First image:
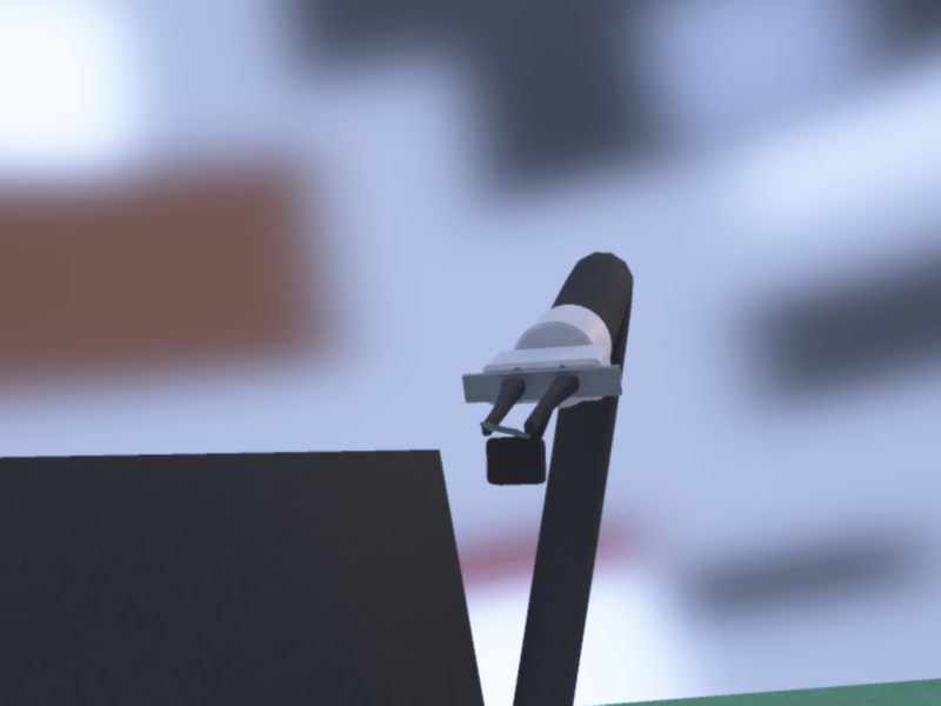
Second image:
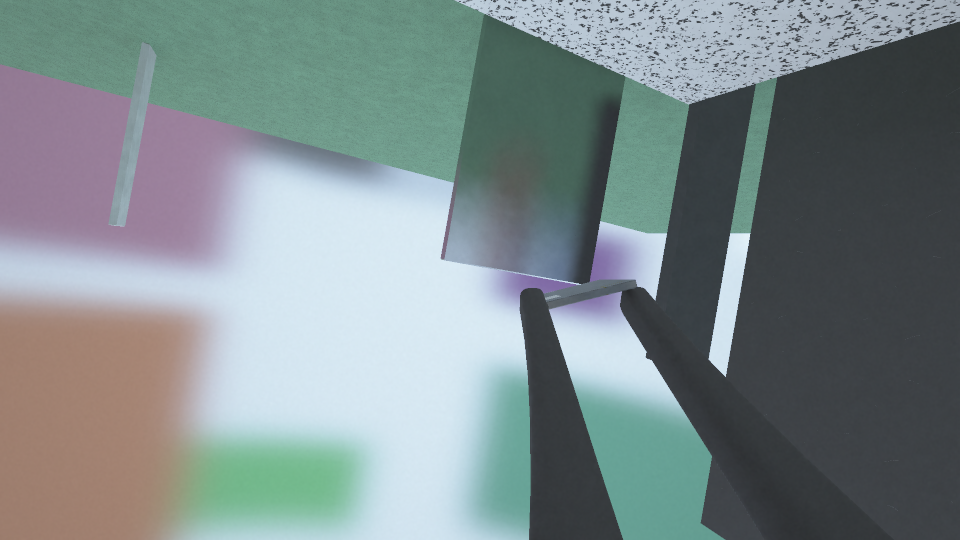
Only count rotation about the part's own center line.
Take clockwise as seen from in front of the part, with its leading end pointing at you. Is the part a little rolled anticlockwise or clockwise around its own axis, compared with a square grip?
Clockwise
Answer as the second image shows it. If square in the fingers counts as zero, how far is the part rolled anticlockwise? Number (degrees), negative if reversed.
13
